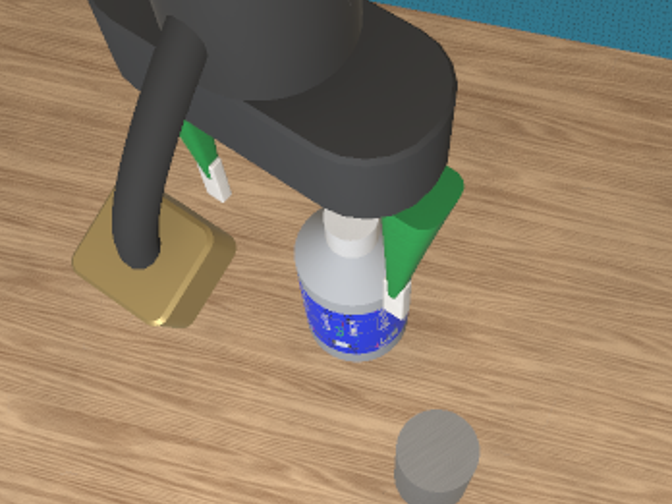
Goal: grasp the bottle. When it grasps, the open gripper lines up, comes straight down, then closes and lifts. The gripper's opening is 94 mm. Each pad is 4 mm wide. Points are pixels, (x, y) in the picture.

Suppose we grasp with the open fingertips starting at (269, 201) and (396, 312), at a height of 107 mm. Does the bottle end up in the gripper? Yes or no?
No
